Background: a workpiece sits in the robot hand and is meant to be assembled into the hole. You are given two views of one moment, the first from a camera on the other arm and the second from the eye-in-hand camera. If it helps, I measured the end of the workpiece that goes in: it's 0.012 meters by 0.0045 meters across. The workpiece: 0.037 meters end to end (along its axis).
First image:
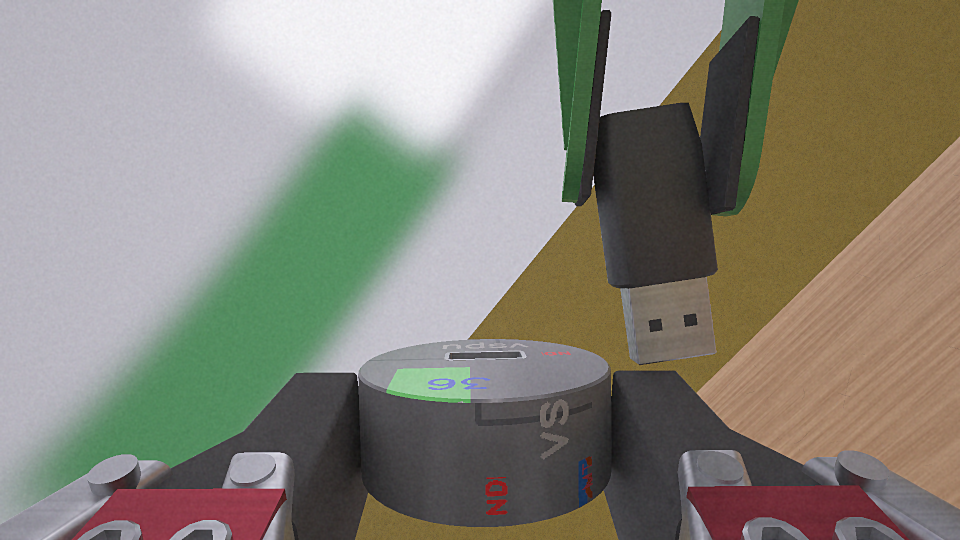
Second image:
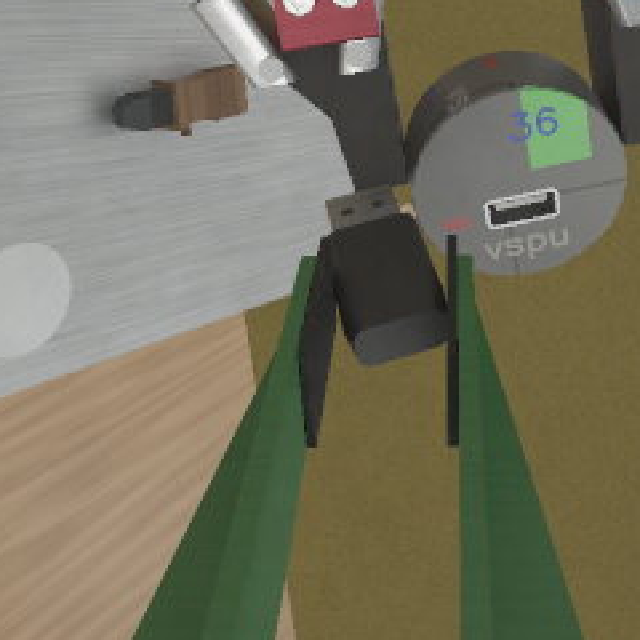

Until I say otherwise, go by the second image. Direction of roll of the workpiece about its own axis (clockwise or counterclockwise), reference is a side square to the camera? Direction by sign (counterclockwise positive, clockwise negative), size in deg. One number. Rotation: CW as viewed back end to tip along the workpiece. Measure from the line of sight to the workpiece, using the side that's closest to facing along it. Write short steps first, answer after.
Across its tip, its midline runs from (326, 210) to (392, 192)
Square to the camera, that would run from (327, 212) to (391, 190)
So it's rolled about 4° clockwise
So: -4
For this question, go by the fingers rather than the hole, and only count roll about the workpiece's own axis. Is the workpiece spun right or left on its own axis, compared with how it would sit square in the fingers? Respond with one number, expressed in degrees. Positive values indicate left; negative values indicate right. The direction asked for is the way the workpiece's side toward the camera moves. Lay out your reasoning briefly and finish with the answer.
Across its tip, its midline runs from (326, 210) to (392, 192)
Square in the fingers, that would run from (325, 206) to (392, 196)
So it's rolled about 8° left
So: 8
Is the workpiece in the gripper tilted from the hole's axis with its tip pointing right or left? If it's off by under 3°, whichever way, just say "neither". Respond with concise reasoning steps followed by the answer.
Tip at (359, 201)
30 mm back along its center line: (392, 305)
If it were straight, that would be at (366, 311)
The difference has a component of 26.6 px right
At about 6.74 px/mm, that's 26.6 / 6.74 = 3.9 mm
Its back end leans asin(3.9 / 30) = 7° that way, so its tip points left
So: Left
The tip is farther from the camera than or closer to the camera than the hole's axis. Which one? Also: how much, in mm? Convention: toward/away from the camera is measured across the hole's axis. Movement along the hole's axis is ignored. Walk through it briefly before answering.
The second image: tip at (359, 201), hole at (522, 208)
The first image: tip at (672, 356), hole at (485, 355)
Let g be the gap along the axis, d the offset away from the second image's camera, and s the offset to the right in the second image
s ≈ -28.6 mm
In the second image it looks -10.3 mm out along the axis: 0.57 g + 0.81 d + 0.11 s = -10.3
In the first image it looks -0.7 mm out along the axis: 0.98 g + 0.22 d - 0.01 s = -0.7
Solving: g = 1.2 mm, d = -9.6 mm
So: Closer, 9.6 mm
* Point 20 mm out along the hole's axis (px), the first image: (483, 239)
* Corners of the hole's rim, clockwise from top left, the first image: (449, 353), (519, 351), (522, 357), (448, 359)
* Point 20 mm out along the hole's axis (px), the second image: (545, 275)
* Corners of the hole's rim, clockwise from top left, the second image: (487, 204), (553, 190), (557, 212), (491, 226)
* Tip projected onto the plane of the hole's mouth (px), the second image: (359, 197)
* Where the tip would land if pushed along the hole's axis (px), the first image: (672, 364)
